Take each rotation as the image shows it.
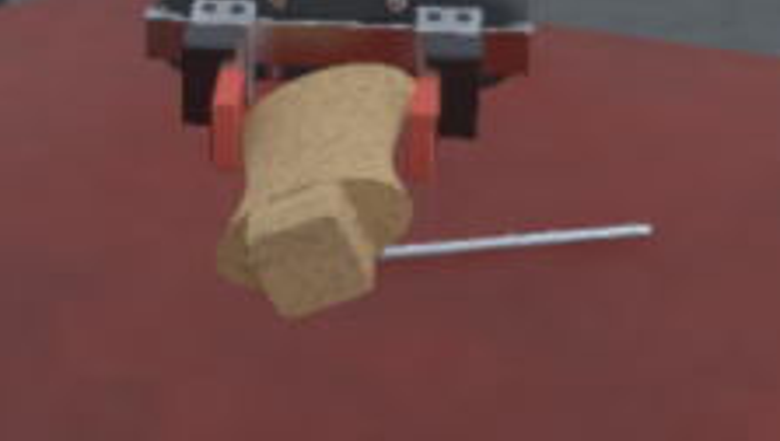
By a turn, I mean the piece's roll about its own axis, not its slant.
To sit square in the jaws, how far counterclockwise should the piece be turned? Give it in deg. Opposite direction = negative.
-26
